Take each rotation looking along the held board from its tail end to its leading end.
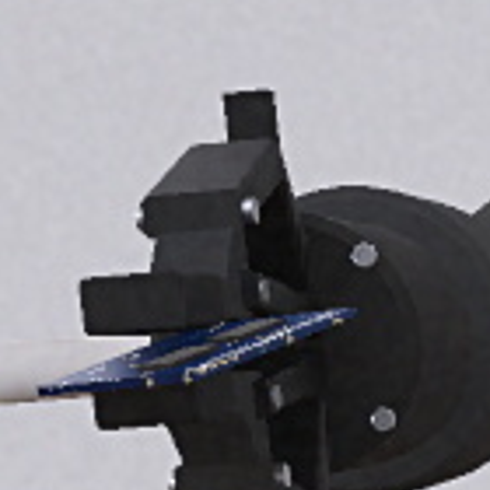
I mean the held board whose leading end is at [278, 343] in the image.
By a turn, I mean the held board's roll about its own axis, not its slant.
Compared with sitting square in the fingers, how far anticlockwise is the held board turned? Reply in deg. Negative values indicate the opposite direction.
-15
